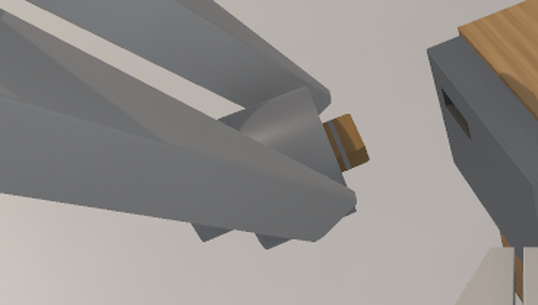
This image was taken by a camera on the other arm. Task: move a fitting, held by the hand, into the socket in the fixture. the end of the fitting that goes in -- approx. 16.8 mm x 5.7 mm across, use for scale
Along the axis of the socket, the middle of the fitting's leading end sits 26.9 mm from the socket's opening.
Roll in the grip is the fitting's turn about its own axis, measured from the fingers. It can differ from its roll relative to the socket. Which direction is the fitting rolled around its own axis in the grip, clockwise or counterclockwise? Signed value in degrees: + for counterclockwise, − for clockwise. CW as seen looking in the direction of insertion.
0.0

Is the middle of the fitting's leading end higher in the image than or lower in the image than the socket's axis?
higher

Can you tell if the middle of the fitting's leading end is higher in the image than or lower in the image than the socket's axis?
higher

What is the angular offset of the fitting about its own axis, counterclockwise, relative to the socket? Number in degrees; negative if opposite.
0.0

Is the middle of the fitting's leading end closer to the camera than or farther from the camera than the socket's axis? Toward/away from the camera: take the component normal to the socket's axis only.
farther

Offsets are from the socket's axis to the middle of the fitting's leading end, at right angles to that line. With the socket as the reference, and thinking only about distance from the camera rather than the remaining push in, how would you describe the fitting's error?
Further from the camera than the target
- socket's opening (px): (456,113)
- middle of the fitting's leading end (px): (359,136)
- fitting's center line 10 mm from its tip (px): (326,149)
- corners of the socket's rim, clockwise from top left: (442,90), (466,122), (470,138), (446,105)
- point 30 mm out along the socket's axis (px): (358,156)
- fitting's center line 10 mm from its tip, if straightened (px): (326,150)
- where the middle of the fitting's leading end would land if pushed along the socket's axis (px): (444,100)
